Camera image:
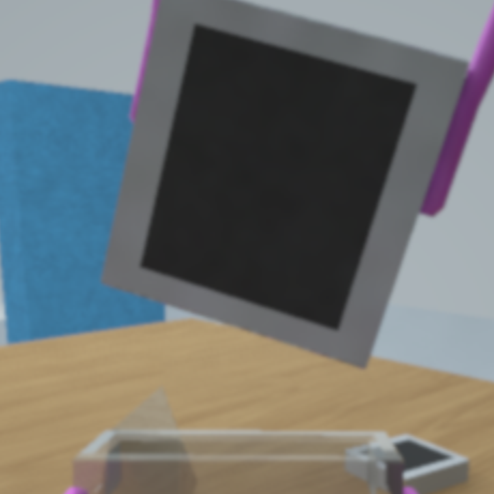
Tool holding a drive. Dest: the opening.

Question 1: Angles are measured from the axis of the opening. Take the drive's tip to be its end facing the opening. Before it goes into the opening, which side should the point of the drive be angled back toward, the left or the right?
It should be angled back toward the right.

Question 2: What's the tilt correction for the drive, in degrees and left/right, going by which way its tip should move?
15.4° right

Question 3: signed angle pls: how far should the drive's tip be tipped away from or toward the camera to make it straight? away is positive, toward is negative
-9.4°

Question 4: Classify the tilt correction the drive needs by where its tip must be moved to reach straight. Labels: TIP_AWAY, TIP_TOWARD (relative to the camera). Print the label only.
TIP_TOWARD

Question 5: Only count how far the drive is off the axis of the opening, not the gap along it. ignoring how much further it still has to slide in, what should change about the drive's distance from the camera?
make it farther

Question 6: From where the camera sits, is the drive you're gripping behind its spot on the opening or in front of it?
In front
